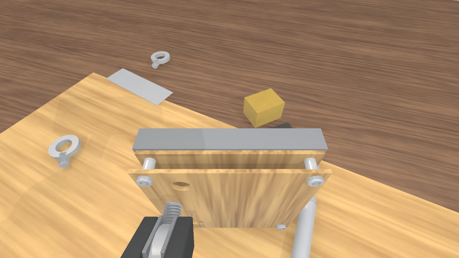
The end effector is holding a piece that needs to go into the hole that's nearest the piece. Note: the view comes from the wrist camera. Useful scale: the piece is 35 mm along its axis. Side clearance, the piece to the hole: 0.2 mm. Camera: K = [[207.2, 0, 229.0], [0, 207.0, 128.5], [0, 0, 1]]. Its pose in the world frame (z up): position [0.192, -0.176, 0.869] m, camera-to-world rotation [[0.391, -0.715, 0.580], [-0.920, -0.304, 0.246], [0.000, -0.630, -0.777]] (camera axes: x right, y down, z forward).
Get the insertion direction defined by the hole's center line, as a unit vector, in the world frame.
[0.92, 0.39, 0.00]

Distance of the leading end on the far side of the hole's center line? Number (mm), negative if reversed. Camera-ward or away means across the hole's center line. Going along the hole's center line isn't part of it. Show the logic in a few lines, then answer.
Leading end at (173,204), hole at (180,186)
Gap along the axis ≈ 6.4 mm
Pushed straight in, it lands at (175,191)
Its miss has a component of 5.1 px farther from the camera
Scale that way ≈ 0.84 px/mm
Offset = 5.1 / 0.84 = 6.1 mm
Answer: 6.1

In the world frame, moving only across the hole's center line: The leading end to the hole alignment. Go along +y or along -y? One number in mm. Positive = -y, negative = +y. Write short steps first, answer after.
Move right ≈ 1.9 mm, along [0.38, -0.89, -0.25]
Move farther from the camera ≈ -6.1 mm, along [-0.10, 0.23, -0.97]
y: 1.9 × -0.89 + -6.1 × 0.23 = -3.1 mm
Answer: 3.1

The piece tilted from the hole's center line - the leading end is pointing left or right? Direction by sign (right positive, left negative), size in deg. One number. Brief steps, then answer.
Leading end at (173,204)
10 mm back along its center line: (169,227)
If it were straight, that would be at (169,227)
The difference has a component of 0.0 px right
At about 2.38 px/mm, that's 0.0 / 2.38 = 0.0 mm
Its tail end leans asin(0.0 / 10) = 0° that way
Answer: 0

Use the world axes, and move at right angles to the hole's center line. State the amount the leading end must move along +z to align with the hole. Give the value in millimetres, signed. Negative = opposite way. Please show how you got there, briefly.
Move right ≈ 1.9 mm, along [0.38, -0.89, -0.25]
Move farther from the camera ≈ -6.1 mm, along [-0.10, 0.23, -0.97]
z: 1.9 × -0.25 + -6.1 × -0.97 = 5.4 mm
Answer: 5.4

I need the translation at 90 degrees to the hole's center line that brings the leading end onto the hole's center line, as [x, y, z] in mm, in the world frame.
[1.3, -3.1, 5.4]
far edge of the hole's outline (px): (180,190)
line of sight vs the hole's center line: 67°
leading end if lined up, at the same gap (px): (178,200)
